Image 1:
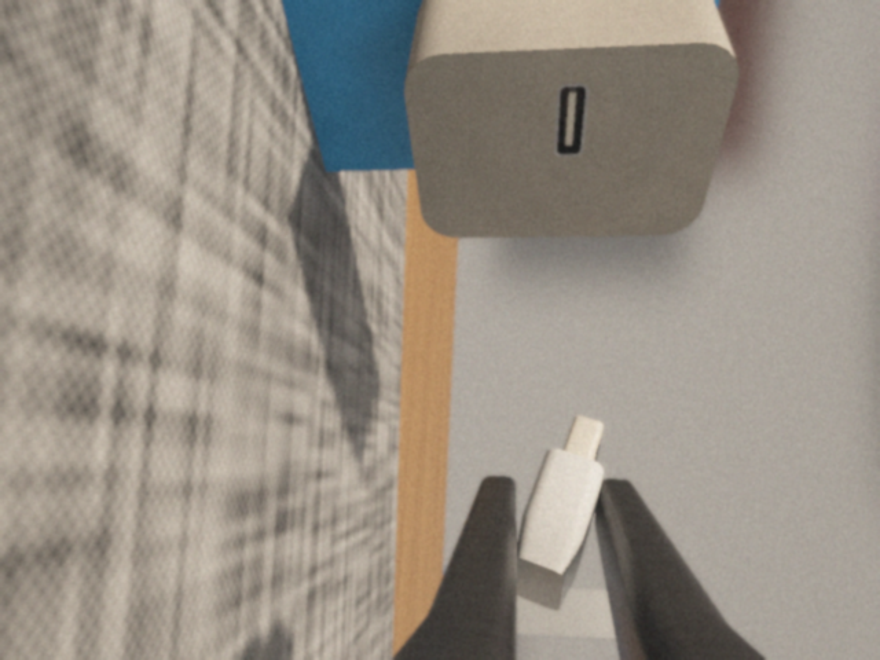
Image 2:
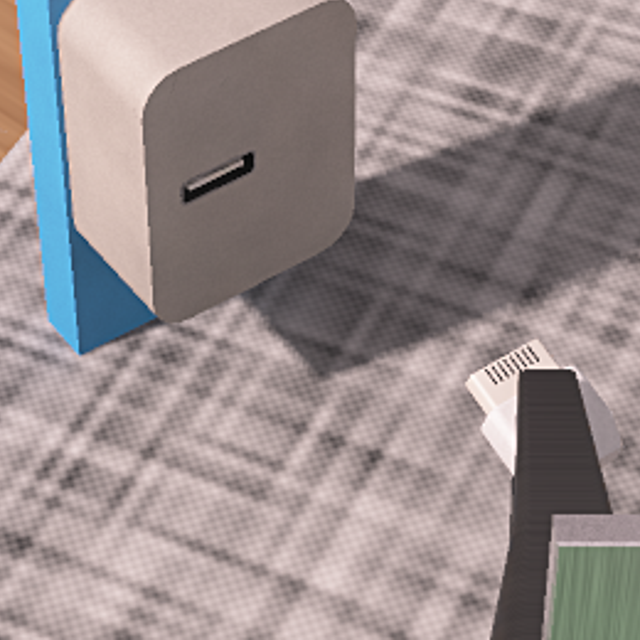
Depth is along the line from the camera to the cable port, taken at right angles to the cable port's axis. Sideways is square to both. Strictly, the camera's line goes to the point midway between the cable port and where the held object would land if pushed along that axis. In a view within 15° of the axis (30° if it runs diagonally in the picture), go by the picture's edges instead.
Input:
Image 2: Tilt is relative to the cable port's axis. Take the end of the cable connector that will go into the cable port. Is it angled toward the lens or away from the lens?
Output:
Toward the lens
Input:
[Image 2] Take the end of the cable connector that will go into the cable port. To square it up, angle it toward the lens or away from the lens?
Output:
Away from the lens
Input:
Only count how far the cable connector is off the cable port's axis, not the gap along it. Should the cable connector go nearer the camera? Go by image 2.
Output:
Yes
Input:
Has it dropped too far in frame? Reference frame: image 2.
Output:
No
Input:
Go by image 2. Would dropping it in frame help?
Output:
Yes
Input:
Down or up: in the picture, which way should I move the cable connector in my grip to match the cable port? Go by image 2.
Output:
down
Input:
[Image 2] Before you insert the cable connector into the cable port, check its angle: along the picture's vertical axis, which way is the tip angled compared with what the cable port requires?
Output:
Up
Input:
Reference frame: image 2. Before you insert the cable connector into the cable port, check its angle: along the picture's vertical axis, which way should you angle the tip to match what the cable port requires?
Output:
Down
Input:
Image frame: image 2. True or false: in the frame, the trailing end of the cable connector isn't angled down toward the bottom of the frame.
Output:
False
